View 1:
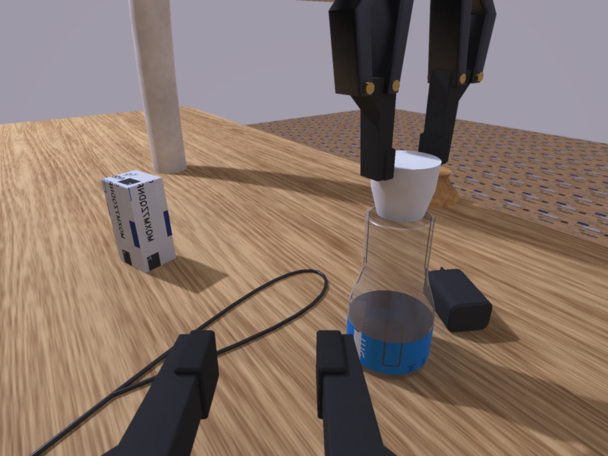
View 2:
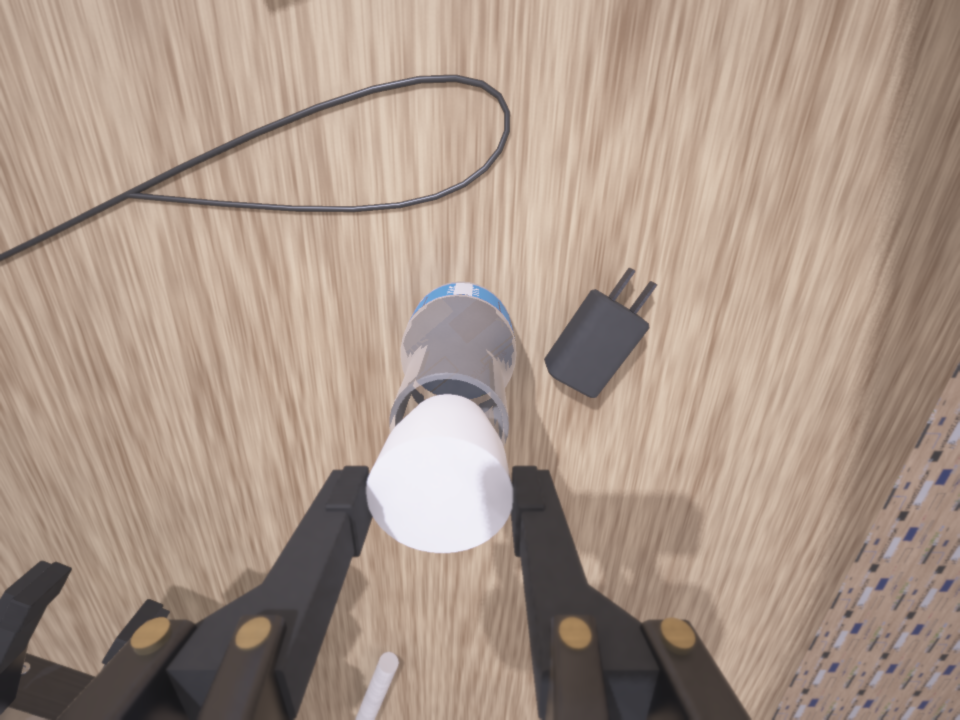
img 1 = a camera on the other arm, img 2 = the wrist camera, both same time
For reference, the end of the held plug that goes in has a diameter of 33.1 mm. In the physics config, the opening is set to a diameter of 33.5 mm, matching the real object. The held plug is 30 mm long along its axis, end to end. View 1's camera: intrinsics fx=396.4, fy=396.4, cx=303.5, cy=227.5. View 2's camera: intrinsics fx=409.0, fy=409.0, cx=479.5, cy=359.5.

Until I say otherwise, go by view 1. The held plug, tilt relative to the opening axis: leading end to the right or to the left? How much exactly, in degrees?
0 deg
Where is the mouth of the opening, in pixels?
(399, 215)
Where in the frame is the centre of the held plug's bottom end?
(400, 212)
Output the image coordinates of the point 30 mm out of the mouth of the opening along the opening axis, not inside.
(405, 161)
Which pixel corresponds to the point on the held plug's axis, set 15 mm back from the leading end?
(402, 186)
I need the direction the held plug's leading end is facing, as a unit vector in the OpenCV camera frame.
[0.01, 0.90, 0.43]
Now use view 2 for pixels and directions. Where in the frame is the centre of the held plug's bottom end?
(448, 430)
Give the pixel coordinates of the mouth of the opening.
(449, 427)
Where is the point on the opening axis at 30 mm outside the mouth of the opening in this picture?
(440, 494)
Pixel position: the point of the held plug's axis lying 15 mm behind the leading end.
(444, 460)
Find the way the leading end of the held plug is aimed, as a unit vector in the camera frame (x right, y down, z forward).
[0.00, -0.39, 0.92]
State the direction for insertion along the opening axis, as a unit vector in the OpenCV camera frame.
[0.00, -0.39, 0.92]
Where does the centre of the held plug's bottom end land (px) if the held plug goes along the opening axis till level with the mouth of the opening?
(449, 428)
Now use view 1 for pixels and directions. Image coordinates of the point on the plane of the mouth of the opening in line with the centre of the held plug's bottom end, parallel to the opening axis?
(399, 215)
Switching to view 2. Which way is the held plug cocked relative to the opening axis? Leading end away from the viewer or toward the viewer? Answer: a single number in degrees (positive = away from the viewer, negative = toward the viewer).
0
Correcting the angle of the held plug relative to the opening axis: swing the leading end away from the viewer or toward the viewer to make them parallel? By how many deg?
0 deg
